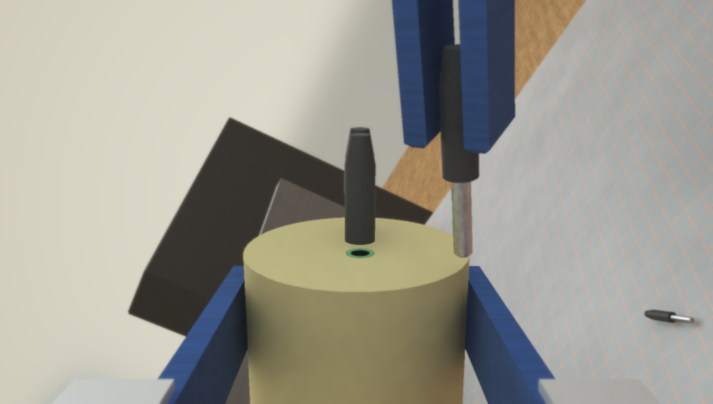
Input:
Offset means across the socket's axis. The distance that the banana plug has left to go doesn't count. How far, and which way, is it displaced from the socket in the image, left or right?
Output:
22.5 mm right
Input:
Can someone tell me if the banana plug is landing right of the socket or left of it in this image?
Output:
It's landing right of it.
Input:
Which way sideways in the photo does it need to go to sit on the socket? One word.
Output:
left
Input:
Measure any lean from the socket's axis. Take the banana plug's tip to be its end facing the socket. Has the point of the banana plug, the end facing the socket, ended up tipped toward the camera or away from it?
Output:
Away from it
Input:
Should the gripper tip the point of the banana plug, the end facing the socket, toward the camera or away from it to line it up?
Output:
Toward the camera
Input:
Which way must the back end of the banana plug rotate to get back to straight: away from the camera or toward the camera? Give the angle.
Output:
Away from the camera, 10°
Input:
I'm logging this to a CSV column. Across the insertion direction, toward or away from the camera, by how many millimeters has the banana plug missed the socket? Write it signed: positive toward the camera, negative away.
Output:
8.2
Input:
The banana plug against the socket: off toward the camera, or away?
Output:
toward the camera
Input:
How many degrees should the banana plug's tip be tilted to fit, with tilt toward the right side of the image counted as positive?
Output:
-5°
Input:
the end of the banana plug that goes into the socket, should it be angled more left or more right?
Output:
left
